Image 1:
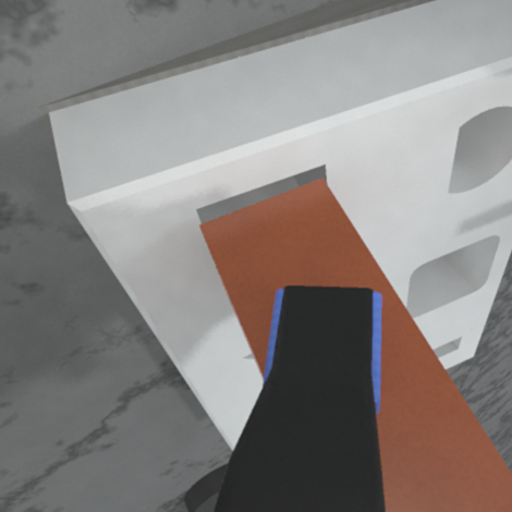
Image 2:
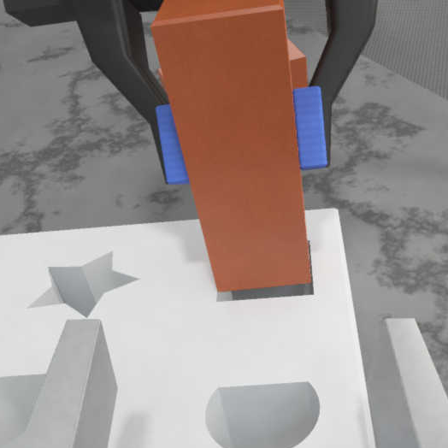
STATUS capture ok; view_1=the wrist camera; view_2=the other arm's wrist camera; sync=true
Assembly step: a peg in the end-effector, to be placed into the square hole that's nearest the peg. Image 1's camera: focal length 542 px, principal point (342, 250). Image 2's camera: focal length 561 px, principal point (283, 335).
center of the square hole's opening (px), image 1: (272, 229)
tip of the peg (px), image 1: (270, 237)
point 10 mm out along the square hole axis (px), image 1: (286, 257)
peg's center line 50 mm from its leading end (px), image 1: (359, 410)
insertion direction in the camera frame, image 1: [-0.42, -0.72, 0.55]
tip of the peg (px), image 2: (264, 261)
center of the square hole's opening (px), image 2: (265, 269)
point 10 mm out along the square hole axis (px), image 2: (262, 245)
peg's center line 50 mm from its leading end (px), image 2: (240, 120)
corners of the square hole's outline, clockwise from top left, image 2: (222, 247), (309, 240), (314, 294), (216, 302)
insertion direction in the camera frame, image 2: [0.09, 0.73, 0.67]
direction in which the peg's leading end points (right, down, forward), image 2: [0.11, 0.72, 0.69]
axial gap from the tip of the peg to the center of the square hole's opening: 0.3 cm
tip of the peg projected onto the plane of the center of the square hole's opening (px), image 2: (265, 267)
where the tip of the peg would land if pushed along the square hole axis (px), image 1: (267, 231)
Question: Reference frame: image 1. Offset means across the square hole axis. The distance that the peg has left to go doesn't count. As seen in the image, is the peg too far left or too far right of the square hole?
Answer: Too far left
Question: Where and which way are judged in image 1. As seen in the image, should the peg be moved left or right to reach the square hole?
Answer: Right
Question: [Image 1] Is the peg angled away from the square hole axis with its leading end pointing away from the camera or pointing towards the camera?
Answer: towards
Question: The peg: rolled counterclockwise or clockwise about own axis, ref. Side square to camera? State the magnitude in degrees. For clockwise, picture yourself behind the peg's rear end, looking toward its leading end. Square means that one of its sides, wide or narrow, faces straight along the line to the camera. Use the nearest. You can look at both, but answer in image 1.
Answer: clockwise, 8 degrees
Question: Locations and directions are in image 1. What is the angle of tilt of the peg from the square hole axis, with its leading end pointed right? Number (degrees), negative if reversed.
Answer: -1
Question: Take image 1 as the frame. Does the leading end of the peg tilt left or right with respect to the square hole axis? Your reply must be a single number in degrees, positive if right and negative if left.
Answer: -1
